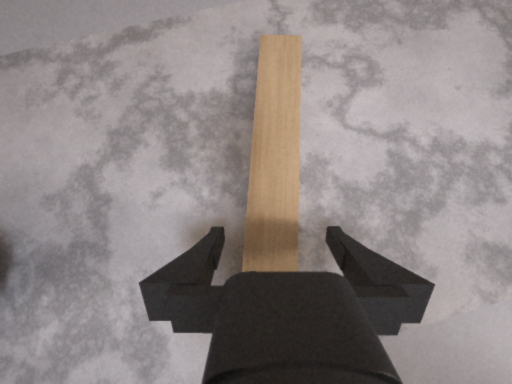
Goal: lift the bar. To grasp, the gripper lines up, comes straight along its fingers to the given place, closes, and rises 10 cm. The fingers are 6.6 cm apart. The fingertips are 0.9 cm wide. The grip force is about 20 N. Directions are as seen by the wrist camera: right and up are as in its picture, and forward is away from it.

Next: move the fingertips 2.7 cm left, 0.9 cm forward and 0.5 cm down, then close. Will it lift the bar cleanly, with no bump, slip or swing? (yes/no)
no
